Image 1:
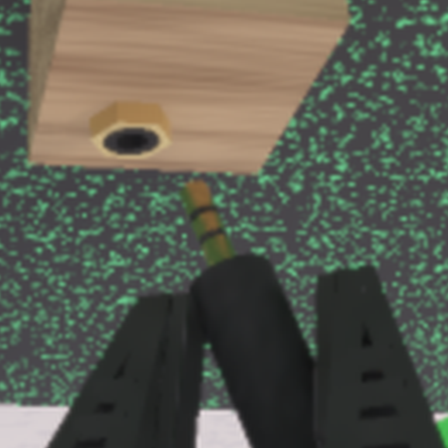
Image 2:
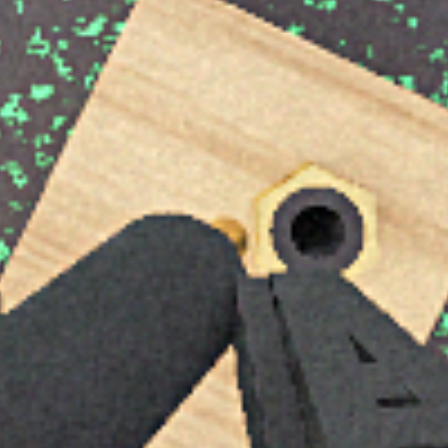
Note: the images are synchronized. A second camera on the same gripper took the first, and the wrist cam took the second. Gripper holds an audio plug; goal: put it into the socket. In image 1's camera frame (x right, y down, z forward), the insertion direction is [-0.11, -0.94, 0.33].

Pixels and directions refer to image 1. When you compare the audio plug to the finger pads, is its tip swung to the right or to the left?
left
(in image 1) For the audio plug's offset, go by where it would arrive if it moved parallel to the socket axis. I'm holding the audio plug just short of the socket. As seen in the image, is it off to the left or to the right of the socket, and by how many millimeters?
To the right, 7.1 mm
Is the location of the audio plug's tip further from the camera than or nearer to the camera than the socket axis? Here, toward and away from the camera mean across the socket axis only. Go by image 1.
nearer
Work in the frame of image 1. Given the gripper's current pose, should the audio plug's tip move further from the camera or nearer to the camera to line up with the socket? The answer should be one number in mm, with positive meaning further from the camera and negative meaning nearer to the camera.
1.3
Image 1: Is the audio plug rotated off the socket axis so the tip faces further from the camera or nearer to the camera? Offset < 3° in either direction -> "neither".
further
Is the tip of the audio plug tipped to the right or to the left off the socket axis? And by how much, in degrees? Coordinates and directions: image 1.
left, 15.1°
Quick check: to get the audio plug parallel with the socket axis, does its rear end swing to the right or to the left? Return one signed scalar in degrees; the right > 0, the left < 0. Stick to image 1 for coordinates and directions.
-15.1
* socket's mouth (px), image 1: (131, 141)
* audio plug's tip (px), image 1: (191, 187)
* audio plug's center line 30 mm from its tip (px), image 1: (281, 400)
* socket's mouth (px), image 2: (317, 232)
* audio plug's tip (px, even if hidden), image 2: (227, 239)
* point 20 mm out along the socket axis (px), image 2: (351, 270)
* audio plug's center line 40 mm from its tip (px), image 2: (28, 423)
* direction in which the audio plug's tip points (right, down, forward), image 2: [0.39, -0.11, 0.92]
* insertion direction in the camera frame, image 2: [0.10, 0.01, 1.00]
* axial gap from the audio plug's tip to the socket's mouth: 7.4 mm
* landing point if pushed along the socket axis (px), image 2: (221, 226)
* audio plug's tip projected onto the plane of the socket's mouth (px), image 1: (188, 133)
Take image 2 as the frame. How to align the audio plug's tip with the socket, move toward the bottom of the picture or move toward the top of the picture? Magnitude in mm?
down, 0.3 mm
